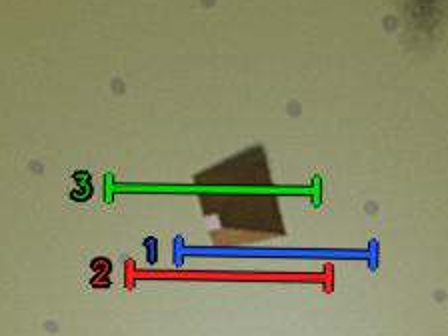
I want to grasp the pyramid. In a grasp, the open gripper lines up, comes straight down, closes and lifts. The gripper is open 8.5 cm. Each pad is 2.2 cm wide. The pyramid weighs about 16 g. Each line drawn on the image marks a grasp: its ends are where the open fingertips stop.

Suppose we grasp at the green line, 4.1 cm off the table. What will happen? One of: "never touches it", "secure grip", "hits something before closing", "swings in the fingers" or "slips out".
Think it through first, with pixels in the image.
Open fingertips: [108, 187] and [316, 190]
Way in: clear.
The fingers overlap it by 1.0 cm from their tips.
Width at the pads: 1.2 cm
Once gripped, the pads press on it about 20° from head-on.
Weight: about 16 g
Center of mass: [233, 210], 0.3 cm horizontally from the middle of where it's gripped
The pads can hold that.
Answer: secure grip
